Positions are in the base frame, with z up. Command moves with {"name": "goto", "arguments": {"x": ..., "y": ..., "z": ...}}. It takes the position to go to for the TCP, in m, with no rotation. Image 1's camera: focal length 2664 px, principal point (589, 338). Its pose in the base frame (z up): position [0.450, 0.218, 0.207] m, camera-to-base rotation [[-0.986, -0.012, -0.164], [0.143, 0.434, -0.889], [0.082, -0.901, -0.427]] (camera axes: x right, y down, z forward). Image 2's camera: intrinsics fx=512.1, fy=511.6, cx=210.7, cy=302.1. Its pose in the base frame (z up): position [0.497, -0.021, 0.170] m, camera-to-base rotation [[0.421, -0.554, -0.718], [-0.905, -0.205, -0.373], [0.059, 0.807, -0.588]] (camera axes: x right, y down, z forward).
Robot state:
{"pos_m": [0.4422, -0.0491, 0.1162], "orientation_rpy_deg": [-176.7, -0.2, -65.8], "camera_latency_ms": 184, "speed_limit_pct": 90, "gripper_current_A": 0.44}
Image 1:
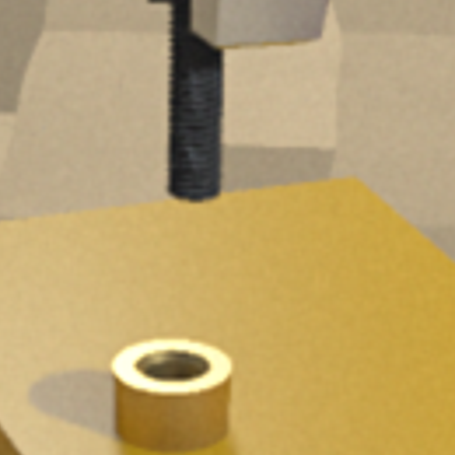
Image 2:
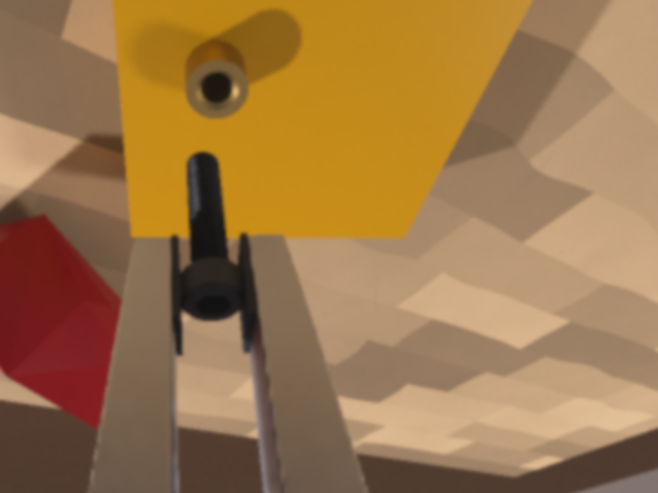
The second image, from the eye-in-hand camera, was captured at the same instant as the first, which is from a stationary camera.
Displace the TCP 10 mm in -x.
{"name": "goto", "arguments": {"x": 0.4322, "y": -0.0491, "z": 0.1162}}
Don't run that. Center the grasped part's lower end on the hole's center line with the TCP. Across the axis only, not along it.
{"name": "goto", "arguments": {"x": 0.4441, "y": -0.0527, "z": 0.1162}}
